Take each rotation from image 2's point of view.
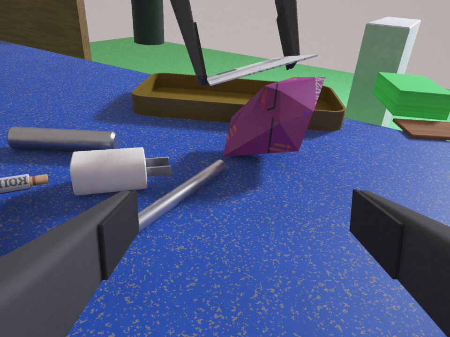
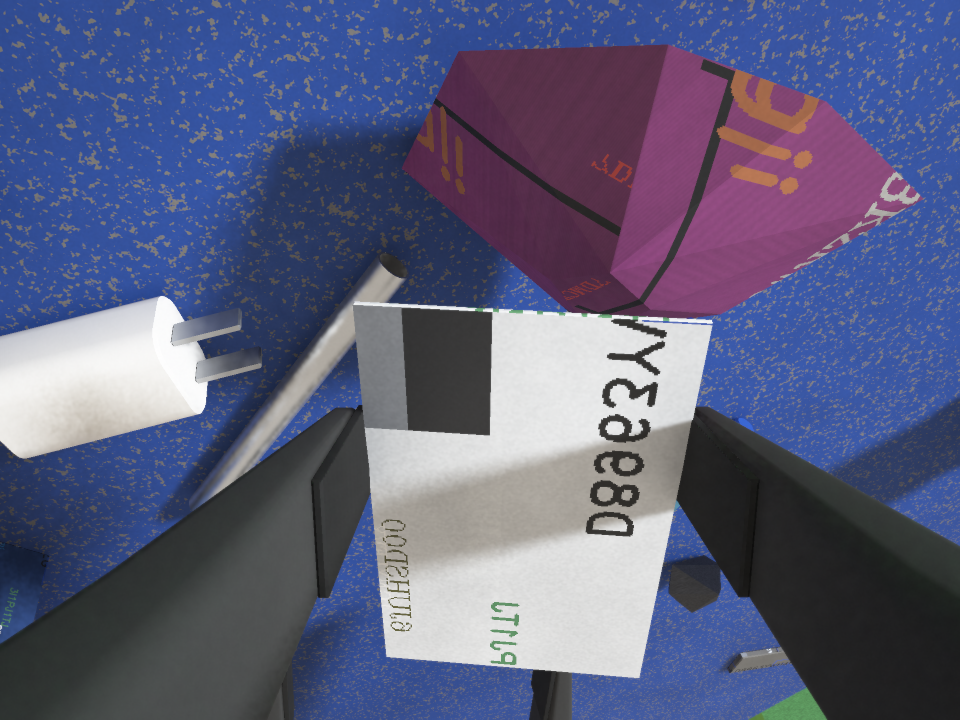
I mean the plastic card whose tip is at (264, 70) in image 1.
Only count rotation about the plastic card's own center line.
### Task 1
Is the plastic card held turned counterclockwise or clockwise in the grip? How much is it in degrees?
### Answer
Clockwise, 5°
